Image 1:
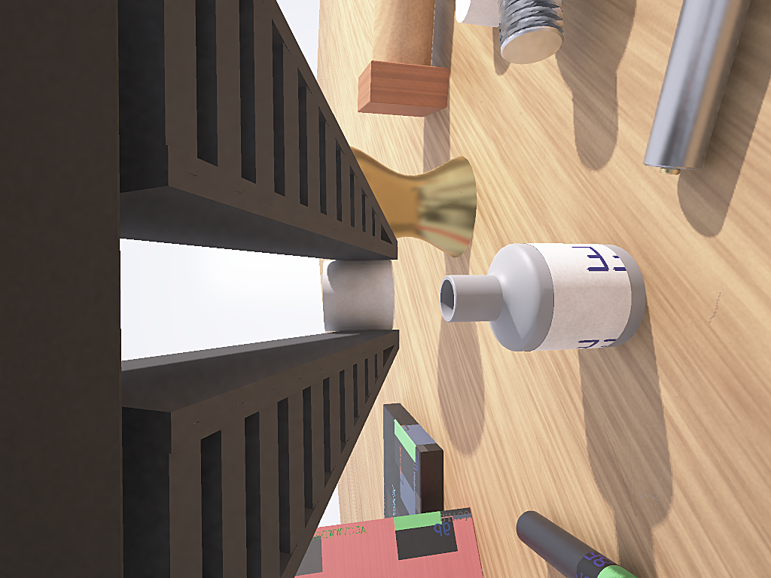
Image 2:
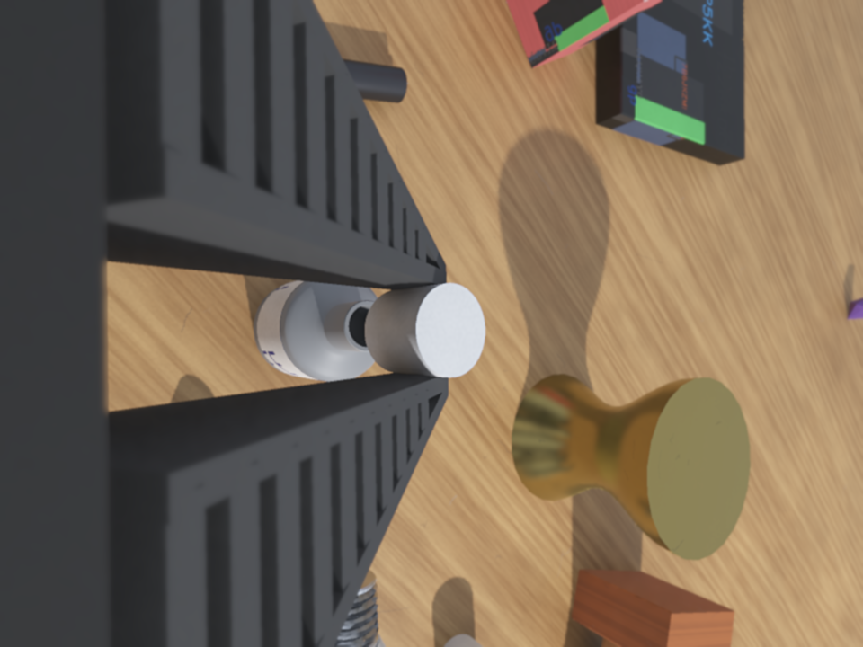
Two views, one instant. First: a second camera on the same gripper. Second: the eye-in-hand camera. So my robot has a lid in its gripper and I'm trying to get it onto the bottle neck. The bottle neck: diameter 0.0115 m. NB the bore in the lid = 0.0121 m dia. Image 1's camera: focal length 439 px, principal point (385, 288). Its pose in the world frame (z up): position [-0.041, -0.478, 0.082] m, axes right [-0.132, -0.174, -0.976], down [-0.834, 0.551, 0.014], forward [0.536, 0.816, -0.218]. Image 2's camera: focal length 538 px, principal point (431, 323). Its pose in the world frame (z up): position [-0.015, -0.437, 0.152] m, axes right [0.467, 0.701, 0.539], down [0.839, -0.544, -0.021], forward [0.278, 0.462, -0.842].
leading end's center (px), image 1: (391, 294)
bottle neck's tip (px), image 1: (447, 298)
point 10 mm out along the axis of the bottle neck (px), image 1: (407, 299)
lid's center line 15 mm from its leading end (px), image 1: (327, 295)
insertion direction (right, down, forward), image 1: [0.98, -0.01, 0.22]
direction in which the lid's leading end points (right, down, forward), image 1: [1.00, -0.02, 0.07]
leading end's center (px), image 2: (398, 331)
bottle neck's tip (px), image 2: (368, 326)
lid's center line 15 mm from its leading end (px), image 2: (450, 330)
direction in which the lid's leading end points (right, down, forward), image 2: [-0.66, 0.02, 0.75]
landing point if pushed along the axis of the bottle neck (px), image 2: (368, 331)
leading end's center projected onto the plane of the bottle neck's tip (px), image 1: (446, 293)

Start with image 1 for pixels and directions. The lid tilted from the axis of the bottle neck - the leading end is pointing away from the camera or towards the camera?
towards

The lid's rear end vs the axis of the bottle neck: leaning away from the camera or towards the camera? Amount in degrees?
away, 8 deg

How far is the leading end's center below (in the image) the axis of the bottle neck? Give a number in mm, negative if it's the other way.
-1.3

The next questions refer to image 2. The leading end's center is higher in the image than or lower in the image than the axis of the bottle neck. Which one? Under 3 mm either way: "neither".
neither

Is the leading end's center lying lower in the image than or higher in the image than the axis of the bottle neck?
lower
